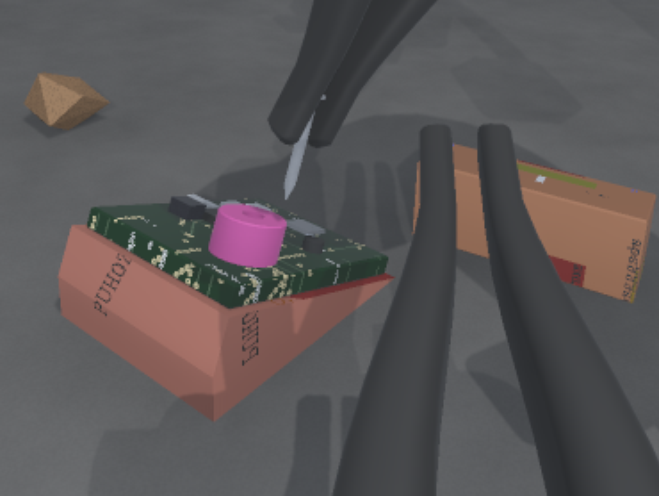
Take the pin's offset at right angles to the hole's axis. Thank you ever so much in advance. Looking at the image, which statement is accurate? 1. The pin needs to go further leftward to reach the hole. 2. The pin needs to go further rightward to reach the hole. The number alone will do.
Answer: 1
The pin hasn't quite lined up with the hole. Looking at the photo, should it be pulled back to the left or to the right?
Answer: It should be pulled back to the left.
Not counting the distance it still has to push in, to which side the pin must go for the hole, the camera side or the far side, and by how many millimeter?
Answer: To the far side, 5.2 mm.
